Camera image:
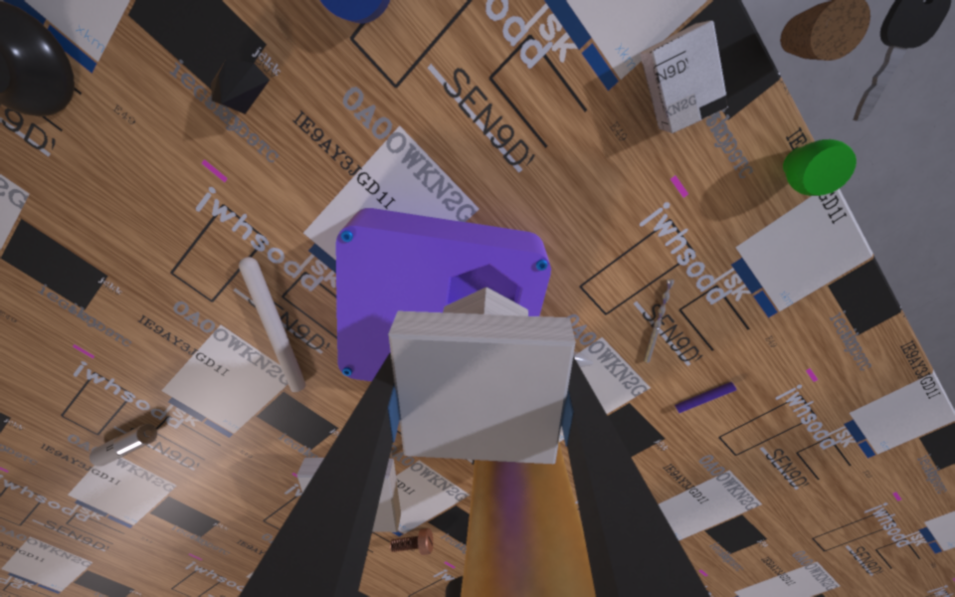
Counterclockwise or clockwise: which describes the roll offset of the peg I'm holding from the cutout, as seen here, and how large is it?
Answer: Counterclockwise, 8°.
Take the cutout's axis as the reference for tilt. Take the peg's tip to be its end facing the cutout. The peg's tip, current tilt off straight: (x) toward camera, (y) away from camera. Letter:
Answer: x
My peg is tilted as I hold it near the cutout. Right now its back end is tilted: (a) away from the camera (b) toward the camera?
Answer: a
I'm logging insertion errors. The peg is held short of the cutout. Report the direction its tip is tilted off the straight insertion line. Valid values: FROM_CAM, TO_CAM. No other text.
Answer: TO_CAM
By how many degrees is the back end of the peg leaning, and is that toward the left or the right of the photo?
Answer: 2°, toward the left.
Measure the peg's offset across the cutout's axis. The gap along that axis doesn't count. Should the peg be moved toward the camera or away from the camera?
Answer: away from the camera
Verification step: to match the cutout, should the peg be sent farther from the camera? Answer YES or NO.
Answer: YES
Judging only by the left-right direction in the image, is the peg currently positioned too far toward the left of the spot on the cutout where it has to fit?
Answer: No
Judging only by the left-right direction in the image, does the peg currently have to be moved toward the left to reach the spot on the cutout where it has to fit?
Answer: Yes
